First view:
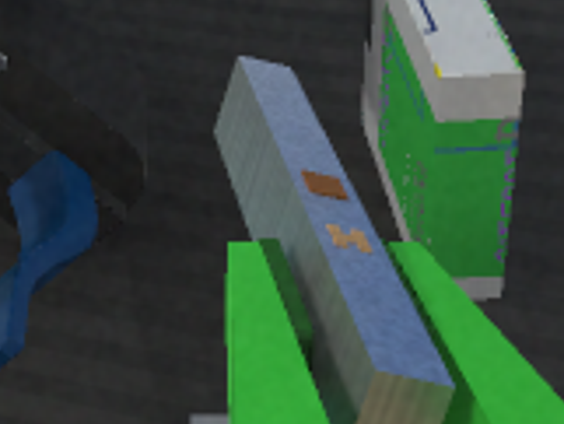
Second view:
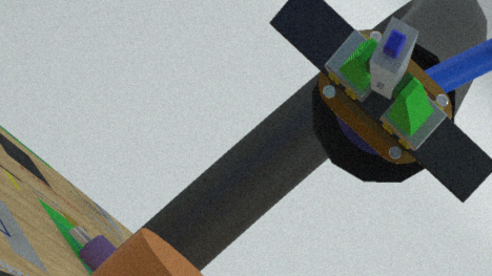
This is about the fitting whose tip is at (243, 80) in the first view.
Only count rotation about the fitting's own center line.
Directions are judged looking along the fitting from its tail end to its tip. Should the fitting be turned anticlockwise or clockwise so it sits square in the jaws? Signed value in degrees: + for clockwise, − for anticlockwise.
-14

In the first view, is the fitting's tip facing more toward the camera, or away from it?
away

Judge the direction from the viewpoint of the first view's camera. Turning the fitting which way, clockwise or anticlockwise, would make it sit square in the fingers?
anticlockwise

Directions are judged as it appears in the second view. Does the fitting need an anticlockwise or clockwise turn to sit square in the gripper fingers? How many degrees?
clockwise, 14 degrees
